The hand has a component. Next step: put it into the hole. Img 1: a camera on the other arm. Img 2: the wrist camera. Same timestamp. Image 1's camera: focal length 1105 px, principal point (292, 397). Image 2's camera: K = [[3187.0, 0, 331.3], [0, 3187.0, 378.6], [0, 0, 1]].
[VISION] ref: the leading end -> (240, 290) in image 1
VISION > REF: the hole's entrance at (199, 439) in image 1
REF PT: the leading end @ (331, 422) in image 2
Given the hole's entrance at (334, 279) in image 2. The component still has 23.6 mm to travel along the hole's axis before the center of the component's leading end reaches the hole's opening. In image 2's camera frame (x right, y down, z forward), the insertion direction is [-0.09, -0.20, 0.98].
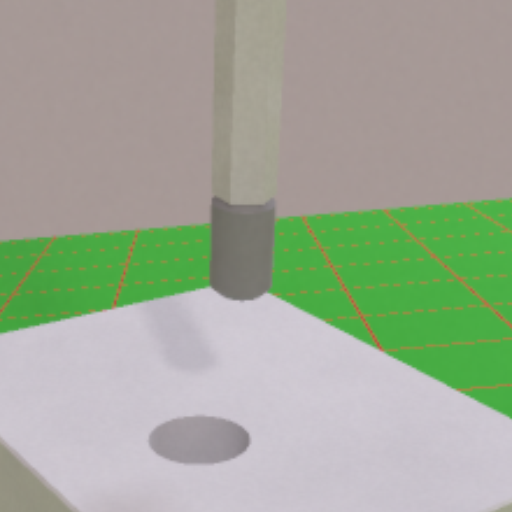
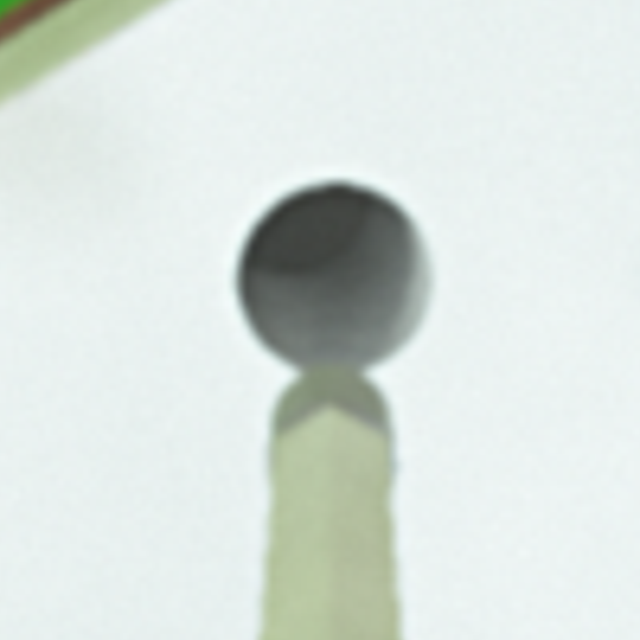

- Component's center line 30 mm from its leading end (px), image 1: (248, 61)
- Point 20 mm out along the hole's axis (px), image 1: (199, 309)
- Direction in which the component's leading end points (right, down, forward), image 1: [-0.06, 0.85, 0.52]
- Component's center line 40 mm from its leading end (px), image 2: (331, 592)
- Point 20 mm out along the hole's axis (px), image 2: (361, 331)
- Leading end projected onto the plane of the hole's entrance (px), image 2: (303, 352)
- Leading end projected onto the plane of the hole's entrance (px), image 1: (237, 446)
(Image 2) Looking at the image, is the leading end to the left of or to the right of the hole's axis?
Left
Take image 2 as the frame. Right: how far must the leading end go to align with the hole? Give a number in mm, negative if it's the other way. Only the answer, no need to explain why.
2.3
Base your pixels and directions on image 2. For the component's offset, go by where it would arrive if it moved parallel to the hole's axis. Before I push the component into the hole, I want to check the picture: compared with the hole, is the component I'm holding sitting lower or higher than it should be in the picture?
lower
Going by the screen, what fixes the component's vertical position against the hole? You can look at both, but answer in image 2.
Bring it higher
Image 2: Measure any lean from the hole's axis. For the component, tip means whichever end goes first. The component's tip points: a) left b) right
b
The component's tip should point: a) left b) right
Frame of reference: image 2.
a
